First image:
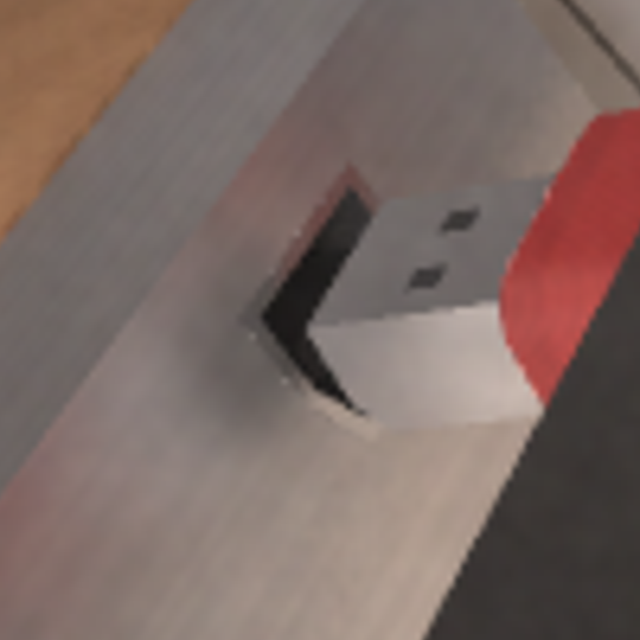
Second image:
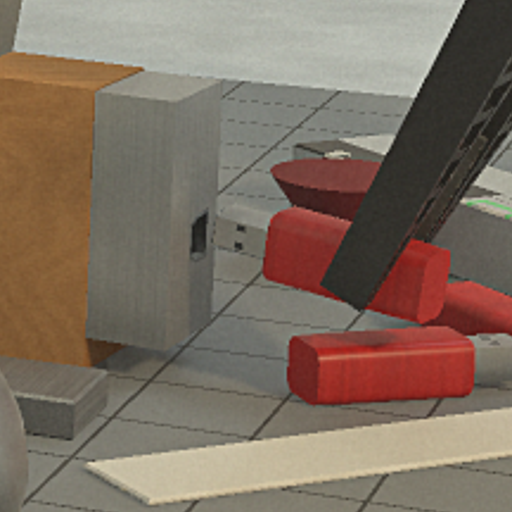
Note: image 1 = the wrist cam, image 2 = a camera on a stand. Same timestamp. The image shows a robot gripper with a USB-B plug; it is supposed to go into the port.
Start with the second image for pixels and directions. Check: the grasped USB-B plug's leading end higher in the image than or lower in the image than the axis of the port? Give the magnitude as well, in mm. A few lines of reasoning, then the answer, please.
Tip at [222, 226], port at [198, 237]
Gap along the axis ≈ 4.4 mm
Pushed straight in, it lands at [201, 223]
Its miss has a component of 13.9 px toward the top of the picture
Scale that way ≈ 5.16 px/mm
Offset = 13.9 / 5.16 = 2.7 mm
=> 2.7 mm higher
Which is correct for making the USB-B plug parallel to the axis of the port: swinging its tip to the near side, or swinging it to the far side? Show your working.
Tip at [222, 226]
30 mm back along its center line: [364, 266]
If it were straight, that would be at [374, 248]
The difference has a component of 4.9 px to the near side
At about 1.64 px/mm, that's 4.9 / 1.64 = 3.0 mm
Its rear end leans asin(3.0 / 30) = 6° that way, so its tip points to the far side
=> Near side
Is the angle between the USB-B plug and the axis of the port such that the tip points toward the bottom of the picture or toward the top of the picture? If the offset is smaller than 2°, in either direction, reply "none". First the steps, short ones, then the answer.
Tip at [222, 226]
30 mm back along its center line: [364, 266]
If it were straight, that would be at [374, 248]
The difference has a component of 19.2 px toward the bottom of the picture
At about 5.32 px/mm, that's 19.2 / 5.32 = 3.6 mm
Its rear end leans asin(3.6 / 30) = 7° that way, so its tip points toward the top of the picture
=> Up
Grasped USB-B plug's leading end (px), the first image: [378, 325]
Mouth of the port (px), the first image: [351, 311]
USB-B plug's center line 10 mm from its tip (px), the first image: [560, 301]
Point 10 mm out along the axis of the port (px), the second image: [248, 244]
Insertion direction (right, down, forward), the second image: [-0.83, -0.11, 0.54]
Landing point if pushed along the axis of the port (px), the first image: [313, 338]
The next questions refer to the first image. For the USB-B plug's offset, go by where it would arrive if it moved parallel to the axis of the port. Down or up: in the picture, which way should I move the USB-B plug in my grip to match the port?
up
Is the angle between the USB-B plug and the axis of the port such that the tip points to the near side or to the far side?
Near side
